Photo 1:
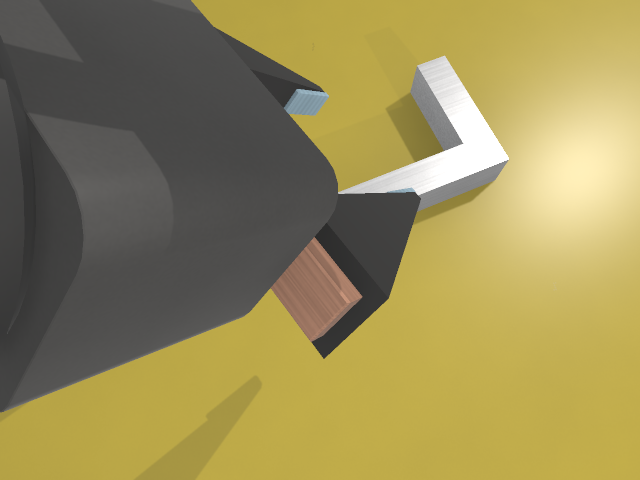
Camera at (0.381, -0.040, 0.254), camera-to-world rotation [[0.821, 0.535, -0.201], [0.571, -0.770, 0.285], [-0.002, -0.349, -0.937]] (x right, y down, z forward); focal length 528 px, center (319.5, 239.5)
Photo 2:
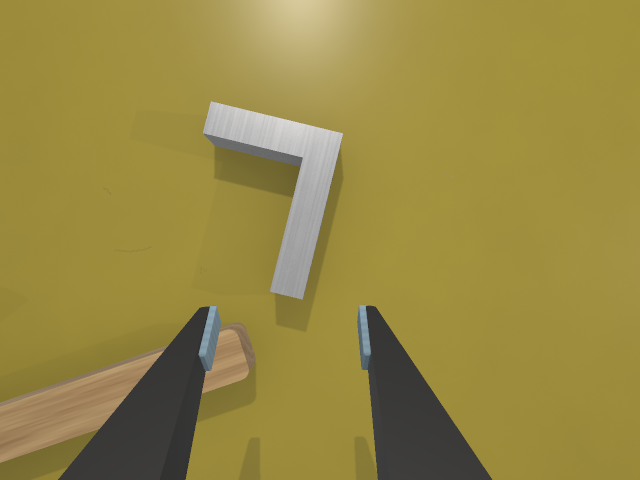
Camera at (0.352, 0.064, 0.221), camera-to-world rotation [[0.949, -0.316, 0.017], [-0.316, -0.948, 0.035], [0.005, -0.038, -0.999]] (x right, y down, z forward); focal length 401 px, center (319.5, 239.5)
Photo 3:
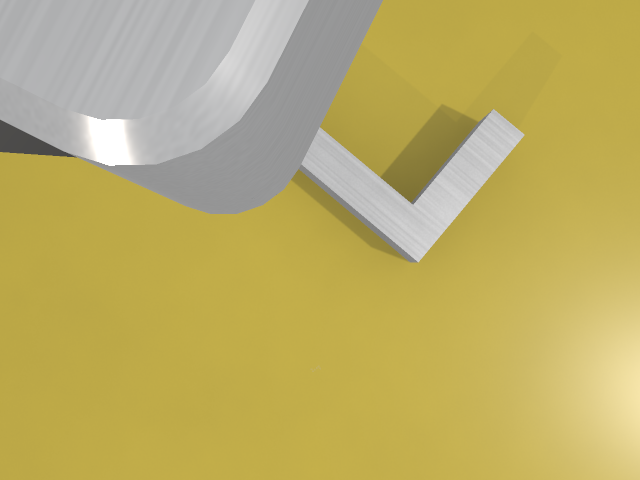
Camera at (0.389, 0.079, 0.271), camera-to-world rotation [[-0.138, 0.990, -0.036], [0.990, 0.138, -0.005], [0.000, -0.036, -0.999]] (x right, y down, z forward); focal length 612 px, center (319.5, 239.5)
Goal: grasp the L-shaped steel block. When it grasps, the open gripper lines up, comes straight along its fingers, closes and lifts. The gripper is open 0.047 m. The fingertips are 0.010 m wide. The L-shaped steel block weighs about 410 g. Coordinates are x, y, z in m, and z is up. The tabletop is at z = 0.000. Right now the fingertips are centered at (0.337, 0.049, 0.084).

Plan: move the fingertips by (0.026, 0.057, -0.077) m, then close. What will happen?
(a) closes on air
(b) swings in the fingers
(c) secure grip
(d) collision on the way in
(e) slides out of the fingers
c
